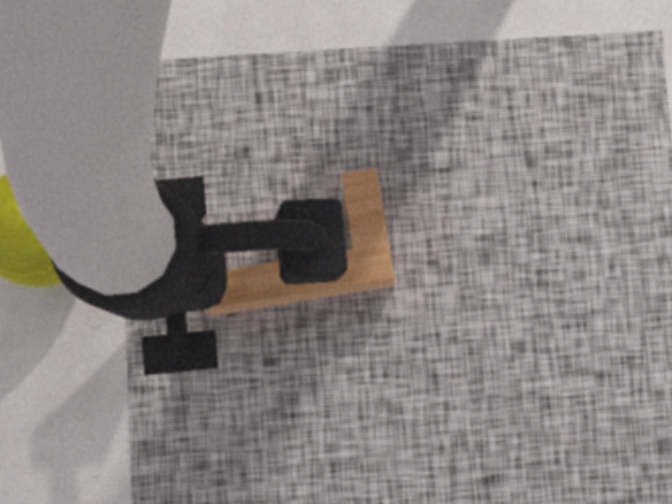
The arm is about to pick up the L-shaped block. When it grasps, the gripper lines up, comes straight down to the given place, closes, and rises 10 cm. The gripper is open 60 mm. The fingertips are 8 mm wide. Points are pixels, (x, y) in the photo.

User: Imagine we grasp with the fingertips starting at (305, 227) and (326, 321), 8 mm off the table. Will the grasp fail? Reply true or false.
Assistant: false
